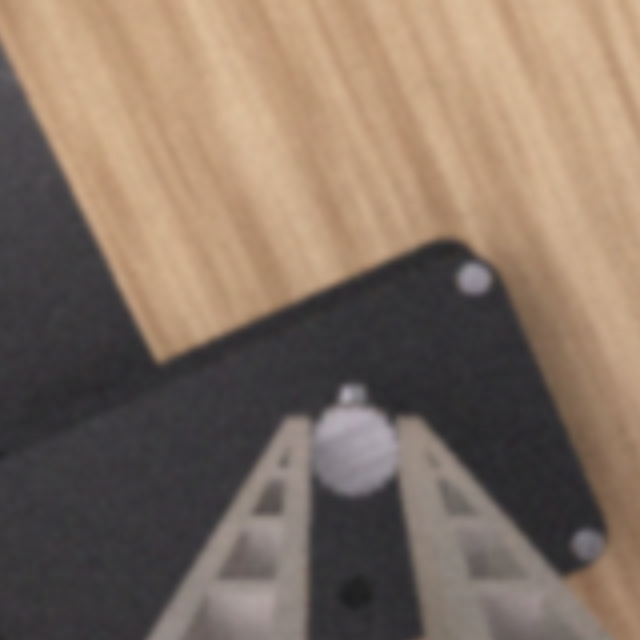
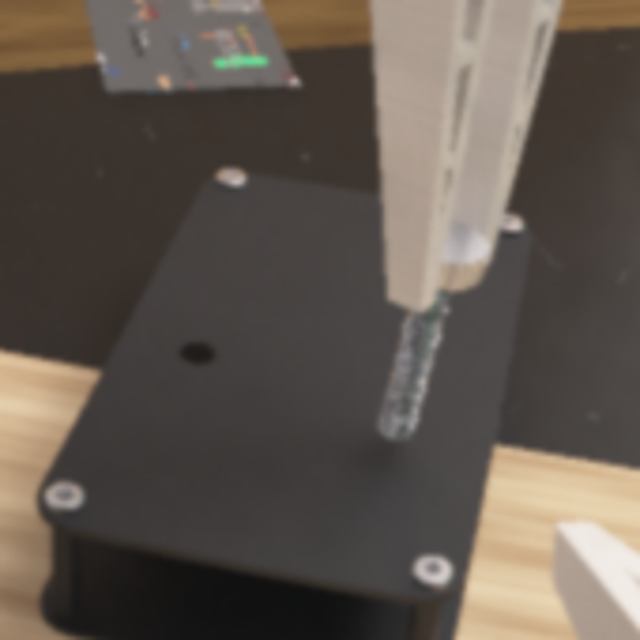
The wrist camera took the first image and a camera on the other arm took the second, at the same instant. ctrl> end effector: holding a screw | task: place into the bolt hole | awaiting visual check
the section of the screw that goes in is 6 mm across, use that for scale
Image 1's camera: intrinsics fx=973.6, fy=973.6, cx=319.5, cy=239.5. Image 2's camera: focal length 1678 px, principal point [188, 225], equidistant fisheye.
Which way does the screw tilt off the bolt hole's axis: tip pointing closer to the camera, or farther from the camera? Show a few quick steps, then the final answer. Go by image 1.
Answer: Tip at [354, 398]
30 mm back along its center line: [354, 436]
If it were straight, that would be at [365, 452]
The difference has a component of 16.9 px closer to the camera
At about 5.71 px/mm, that's 16.9 / 5.71 = 3.0 mm
Its tail end leans asin(3.0 / 30) = 6° that way, so its tip points farther from the camera
Final answer: Farther
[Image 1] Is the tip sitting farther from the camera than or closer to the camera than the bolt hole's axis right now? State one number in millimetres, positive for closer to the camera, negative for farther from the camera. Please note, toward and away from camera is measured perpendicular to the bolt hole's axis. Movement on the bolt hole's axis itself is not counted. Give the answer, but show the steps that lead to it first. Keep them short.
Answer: Image 1: tip at [354, 398], bolt hole at [355, 593]
Image 2: tip at [394, 430], bolt hole at [198, 353]
Let g be the gap along the axis, d the offset away from image 1's camera, and s the offset to the right in image 1
s ≈ 6.0 mm
In image 1 it looks -36.1 mm out along the axis: 0.47 g + 0.88 d - 0.03 s = -36.1
In image 2 it looks -12.0 mm out along the axis: 0.81 g + 0.28 d - 0.51 s = -12.0
Solving: g = 3.8 mm, d = -42.8 mm
Final answer: 42.8
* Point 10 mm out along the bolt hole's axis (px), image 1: [359, 618]
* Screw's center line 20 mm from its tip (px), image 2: [420, 337]
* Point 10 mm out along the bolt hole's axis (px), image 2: [200, 308]
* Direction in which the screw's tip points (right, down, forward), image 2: [-0.15, 0.84, 0.52]
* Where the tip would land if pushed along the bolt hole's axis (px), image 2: [392, 447]
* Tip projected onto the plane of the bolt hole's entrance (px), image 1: [353, 392]
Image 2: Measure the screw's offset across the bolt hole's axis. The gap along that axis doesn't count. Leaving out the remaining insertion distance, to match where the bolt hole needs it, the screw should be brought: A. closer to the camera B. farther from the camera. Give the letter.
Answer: B
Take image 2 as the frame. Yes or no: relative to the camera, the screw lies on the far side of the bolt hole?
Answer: No
